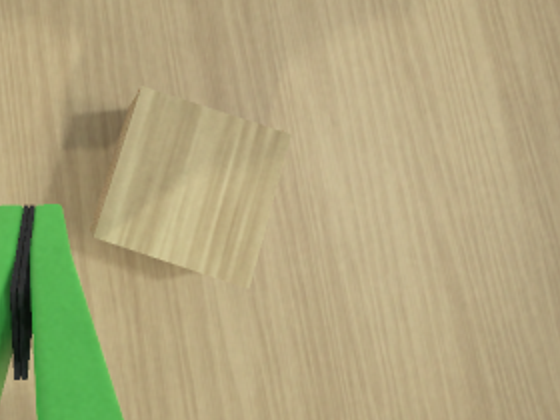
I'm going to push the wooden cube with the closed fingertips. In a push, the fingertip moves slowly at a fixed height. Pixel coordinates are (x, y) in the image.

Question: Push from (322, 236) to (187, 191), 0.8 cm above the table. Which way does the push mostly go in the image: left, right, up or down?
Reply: left

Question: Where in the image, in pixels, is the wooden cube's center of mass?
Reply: (180, 186)

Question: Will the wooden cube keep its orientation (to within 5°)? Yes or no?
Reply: Yes
